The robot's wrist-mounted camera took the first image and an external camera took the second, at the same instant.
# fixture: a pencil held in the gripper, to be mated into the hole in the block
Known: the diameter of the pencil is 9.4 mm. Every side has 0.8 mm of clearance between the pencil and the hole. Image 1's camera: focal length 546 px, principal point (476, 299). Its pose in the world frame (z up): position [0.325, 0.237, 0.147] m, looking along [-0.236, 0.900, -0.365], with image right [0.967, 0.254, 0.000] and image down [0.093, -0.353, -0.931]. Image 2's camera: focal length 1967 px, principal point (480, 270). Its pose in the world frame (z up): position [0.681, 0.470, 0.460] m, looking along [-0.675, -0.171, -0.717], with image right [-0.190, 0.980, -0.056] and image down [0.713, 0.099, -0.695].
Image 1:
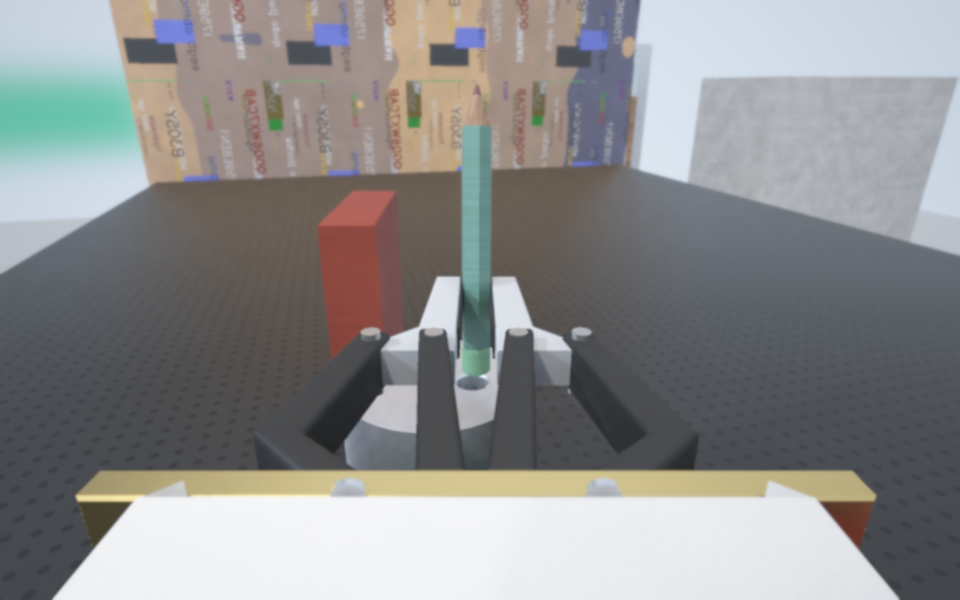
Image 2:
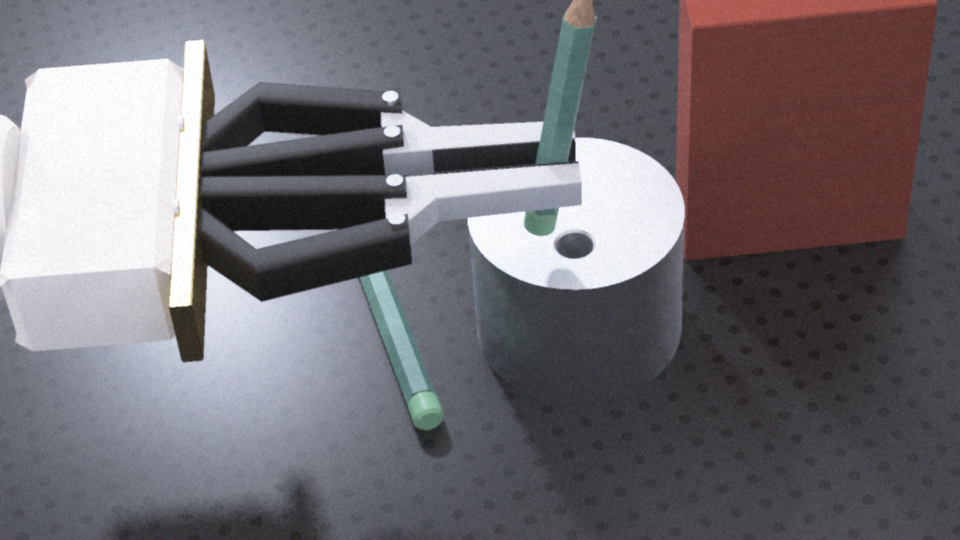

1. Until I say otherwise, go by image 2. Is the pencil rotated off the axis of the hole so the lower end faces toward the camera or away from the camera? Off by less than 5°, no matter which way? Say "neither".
neither
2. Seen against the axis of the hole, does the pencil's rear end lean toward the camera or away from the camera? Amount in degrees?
0°
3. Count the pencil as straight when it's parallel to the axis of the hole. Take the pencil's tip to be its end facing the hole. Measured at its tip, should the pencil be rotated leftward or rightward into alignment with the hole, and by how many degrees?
Rightward, 10°
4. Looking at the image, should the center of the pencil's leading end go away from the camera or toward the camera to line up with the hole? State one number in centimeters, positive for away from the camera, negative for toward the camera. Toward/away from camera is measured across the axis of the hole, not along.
0.19
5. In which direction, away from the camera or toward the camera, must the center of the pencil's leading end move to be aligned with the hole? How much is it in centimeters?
away, 0.19 cm
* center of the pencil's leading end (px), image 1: (475, 372)
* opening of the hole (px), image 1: (472, 381)
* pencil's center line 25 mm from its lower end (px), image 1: (476, 297)
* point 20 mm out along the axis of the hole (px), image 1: (472, 329)
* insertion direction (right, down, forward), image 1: [0.00, 0.93, 0.37]
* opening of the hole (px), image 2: (574, 243)
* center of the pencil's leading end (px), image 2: (538, 227)
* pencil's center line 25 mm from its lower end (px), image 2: (551, 163)
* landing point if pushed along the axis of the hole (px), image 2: (540, 249)
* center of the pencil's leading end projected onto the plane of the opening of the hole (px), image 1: (475, 397)
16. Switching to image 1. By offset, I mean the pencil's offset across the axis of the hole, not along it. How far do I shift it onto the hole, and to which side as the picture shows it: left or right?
1.1 mm to the left
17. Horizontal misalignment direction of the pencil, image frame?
right
